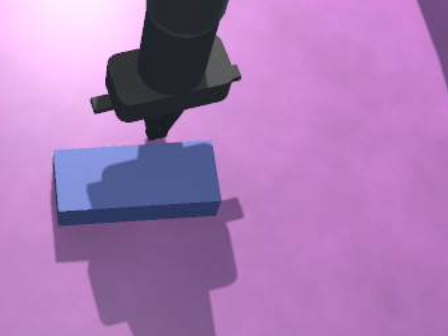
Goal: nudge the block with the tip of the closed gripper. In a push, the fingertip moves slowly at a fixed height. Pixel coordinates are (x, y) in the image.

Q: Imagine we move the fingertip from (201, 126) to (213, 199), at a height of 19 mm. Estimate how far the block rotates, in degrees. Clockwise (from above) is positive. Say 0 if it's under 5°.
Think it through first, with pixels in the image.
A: In the image, it goes mostly down.
The center of mass is at (134, 183). Projected to the push's height, it's at (135, 179).
The push's line passes right of the center of mass.
Pushing down, right of the center of mass, turns it clockwise.
Answer: 35
